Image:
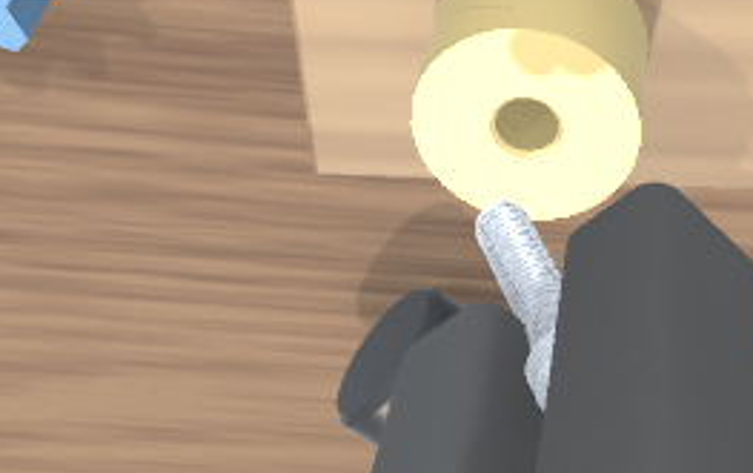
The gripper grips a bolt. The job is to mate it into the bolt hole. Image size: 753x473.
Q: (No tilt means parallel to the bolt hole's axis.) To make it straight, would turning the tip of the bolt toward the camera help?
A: Yes
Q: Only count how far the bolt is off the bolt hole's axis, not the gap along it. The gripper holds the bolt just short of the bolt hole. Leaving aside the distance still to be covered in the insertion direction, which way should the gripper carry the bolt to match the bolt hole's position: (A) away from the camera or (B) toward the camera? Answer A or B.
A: B
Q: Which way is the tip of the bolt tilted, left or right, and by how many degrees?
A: Left, 20 degrees
